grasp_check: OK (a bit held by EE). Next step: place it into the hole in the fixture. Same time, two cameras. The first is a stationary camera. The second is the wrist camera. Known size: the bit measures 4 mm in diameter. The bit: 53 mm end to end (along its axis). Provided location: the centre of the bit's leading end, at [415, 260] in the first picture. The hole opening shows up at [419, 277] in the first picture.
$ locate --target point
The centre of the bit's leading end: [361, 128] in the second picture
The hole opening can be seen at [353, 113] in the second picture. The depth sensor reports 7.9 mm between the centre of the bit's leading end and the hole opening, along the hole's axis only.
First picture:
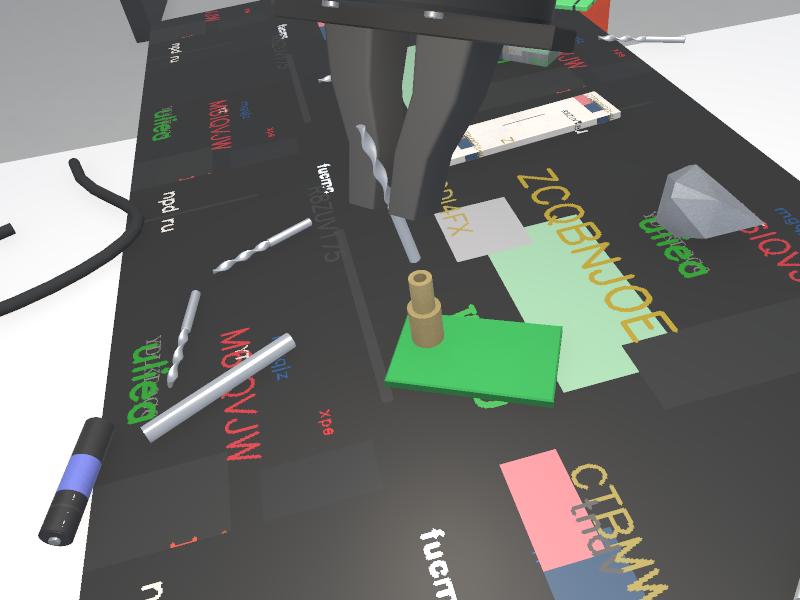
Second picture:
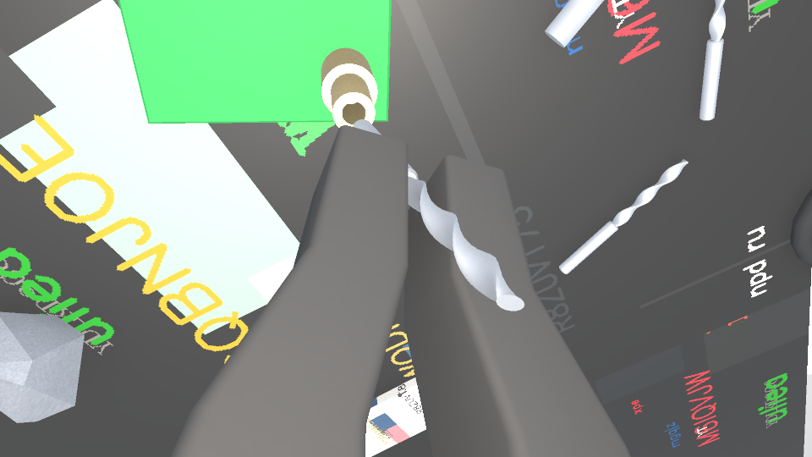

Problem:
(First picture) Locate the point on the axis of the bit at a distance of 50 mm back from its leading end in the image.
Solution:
[364, 135]
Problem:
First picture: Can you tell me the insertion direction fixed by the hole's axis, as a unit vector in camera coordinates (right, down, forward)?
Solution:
[0.12, 0.72, 0.68]
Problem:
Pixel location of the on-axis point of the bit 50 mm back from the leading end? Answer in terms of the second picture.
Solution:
[495, 285]
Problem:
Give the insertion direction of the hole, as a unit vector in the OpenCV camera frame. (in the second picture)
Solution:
[-0.15, -0.53, 0.83]
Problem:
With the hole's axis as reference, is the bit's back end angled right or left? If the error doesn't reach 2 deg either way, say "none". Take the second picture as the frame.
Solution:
right
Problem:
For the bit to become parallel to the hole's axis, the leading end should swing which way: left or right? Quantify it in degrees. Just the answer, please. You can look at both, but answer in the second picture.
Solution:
right, 12 deg
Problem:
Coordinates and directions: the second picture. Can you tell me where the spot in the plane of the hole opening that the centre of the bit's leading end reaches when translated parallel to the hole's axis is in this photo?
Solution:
[358, 114]
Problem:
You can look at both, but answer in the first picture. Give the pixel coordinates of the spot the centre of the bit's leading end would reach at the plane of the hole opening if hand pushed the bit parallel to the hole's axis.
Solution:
[417, 277]
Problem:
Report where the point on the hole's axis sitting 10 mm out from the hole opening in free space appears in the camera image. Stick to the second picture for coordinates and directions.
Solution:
[357, 131]
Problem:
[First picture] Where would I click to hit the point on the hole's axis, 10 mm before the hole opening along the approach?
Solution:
[417, 256]
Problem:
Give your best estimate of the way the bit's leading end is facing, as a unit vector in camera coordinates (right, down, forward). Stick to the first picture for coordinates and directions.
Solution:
[0.32, 0.71, 0.63]
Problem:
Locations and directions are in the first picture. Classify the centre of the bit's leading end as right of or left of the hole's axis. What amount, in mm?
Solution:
left, 1 mm
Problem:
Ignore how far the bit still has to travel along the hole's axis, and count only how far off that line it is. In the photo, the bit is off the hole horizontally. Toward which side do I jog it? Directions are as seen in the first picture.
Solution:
The right side
